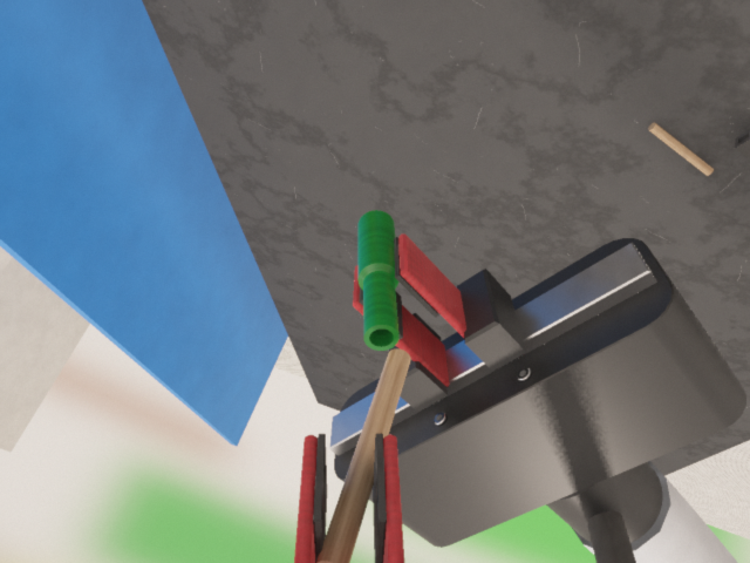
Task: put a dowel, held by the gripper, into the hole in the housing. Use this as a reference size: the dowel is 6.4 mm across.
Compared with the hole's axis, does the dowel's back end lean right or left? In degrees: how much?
left, 16°

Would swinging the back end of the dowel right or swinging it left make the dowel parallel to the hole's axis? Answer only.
right

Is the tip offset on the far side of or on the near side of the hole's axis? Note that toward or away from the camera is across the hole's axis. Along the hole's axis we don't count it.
far side

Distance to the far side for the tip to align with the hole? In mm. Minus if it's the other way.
-4.2
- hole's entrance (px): (381, 337)
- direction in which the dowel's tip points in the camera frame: [0.26, -0.58, 0.77]
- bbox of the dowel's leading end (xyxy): [388, 348, 410, 366]
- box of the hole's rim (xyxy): [369, 328, 393, 346]
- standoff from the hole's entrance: 3.8 mm
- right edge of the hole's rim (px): (393, 337)
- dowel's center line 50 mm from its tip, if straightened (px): (412, 522)
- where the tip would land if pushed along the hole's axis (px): (398, 347)
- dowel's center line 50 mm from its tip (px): (349, 512)
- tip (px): (399, 357)

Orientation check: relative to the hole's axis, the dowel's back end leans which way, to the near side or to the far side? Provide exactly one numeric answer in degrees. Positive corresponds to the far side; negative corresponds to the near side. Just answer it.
-2

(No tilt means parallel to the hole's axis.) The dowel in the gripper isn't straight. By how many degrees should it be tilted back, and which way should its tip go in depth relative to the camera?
2°, tip toward the camera
